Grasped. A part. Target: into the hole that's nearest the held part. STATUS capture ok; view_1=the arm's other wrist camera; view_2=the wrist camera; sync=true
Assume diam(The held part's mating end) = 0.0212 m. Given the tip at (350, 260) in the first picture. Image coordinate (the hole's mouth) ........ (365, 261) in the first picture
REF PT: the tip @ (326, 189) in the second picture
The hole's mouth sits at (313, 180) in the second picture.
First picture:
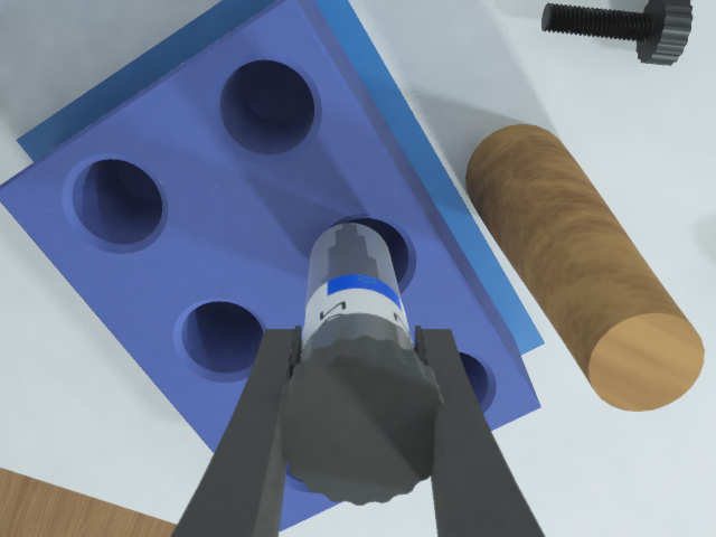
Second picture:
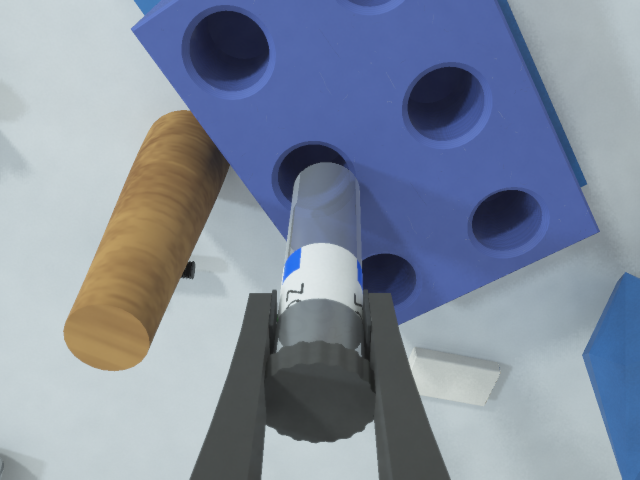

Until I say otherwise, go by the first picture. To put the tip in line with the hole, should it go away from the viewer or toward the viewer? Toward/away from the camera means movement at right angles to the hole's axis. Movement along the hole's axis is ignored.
away

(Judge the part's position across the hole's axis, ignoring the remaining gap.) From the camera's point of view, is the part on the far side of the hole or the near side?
The near side

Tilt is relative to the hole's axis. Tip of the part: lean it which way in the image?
Right

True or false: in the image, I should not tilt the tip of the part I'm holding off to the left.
True

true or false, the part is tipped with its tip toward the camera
false

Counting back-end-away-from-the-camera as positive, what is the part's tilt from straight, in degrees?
-6 degrees
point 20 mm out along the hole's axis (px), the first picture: (366, 294)
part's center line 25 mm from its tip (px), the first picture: (352, 293)
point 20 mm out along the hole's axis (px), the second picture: (313, 209)
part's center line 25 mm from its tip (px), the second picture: (324, 235)
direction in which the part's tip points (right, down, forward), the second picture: [0.03, -0.60, 0.80]
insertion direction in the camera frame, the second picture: [0.00, -0.51, 0.86]
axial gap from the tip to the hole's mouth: 0.0032 m
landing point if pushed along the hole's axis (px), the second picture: (326, 185)
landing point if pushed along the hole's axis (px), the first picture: (350, 256)
